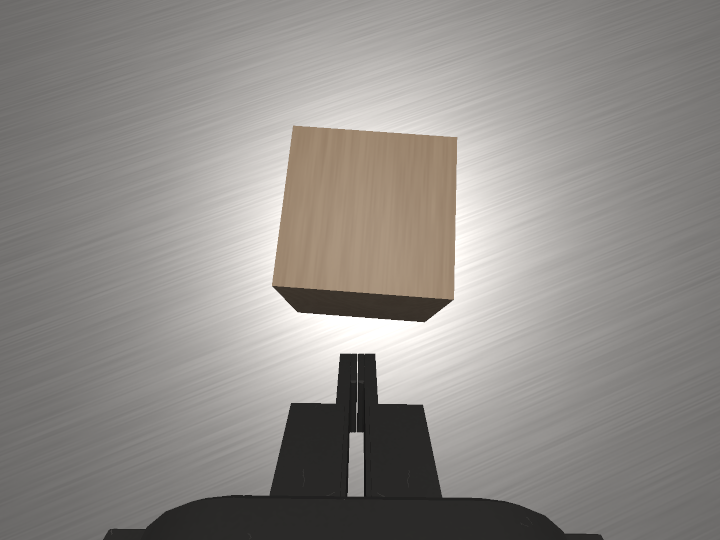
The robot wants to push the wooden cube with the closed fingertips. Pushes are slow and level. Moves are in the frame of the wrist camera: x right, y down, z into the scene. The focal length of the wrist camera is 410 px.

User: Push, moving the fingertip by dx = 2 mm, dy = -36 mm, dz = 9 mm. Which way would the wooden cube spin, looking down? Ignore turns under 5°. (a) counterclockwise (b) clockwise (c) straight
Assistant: c
